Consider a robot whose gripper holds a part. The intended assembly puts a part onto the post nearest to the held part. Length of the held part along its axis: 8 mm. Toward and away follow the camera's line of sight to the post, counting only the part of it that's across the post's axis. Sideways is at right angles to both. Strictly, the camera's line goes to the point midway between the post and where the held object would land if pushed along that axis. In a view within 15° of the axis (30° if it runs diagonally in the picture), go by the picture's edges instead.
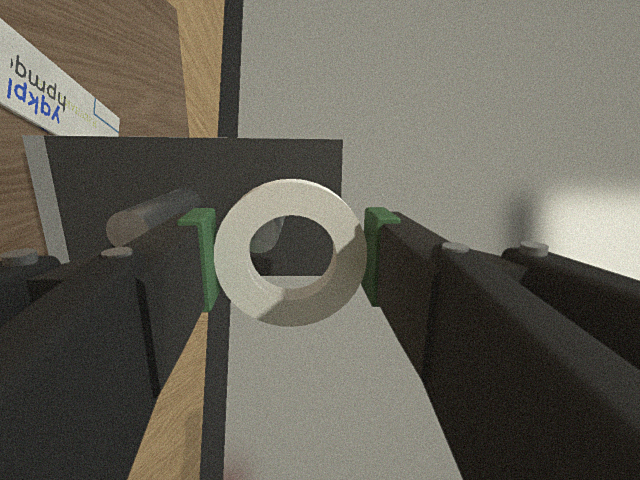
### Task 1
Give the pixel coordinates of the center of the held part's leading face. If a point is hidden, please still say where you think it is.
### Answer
[291, 250]
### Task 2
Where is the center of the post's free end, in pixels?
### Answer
[257, 233]
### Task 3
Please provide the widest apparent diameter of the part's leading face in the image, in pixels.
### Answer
142 px
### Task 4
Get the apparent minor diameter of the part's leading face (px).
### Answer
134 px
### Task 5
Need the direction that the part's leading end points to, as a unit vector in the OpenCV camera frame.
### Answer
[-0.09, -0.29, 0.95]
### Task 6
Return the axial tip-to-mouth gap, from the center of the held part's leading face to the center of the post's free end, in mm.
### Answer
20.0 mm
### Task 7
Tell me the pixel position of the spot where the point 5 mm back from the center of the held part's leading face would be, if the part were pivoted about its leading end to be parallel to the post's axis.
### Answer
[290, 255]
